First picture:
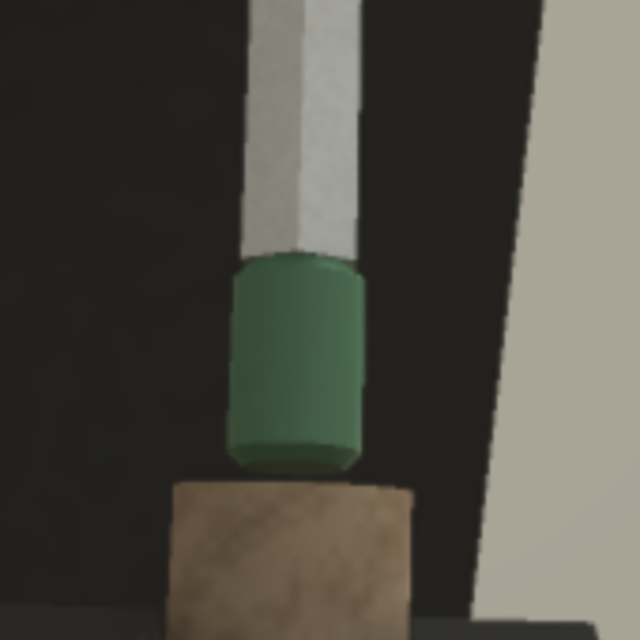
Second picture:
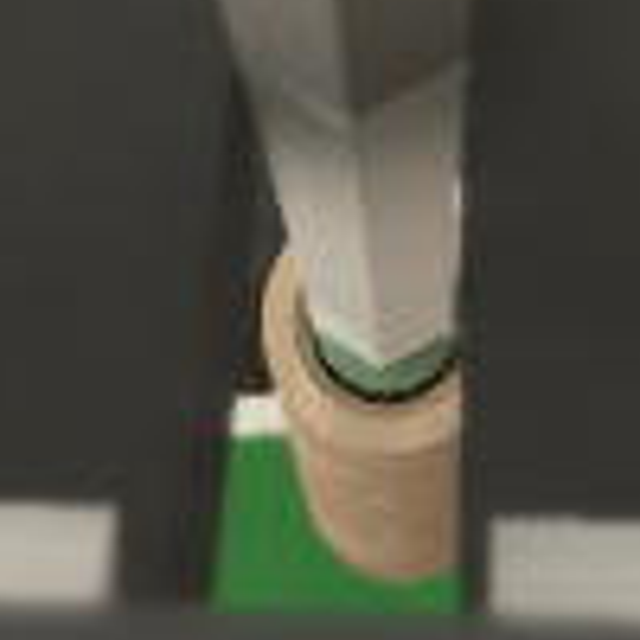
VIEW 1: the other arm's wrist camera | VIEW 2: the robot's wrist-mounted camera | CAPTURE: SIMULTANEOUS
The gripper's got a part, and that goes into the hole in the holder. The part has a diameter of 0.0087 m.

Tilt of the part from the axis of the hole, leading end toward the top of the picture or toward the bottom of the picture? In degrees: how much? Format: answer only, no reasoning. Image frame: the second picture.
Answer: 4° up
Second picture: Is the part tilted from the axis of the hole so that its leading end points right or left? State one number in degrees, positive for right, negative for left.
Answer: 0
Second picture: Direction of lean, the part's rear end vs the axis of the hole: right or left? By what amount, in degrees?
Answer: 0°
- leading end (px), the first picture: (293, 468)
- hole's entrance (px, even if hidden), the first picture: (292, 488)
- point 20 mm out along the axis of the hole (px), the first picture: (303, 186)
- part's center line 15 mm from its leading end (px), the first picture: (299, 244)
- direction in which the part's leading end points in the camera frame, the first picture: [-0.02, 0.96, -0.29]
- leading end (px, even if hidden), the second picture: (386, 317)
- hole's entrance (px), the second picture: (387, 318)
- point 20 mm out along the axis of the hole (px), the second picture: (379, 245)
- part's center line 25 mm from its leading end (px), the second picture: (380, 259)
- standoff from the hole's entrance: 0.0013 m
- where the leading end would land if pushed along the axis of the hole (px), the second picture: (386, 321)
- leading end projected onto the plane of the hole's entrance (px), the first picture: (292, 489)
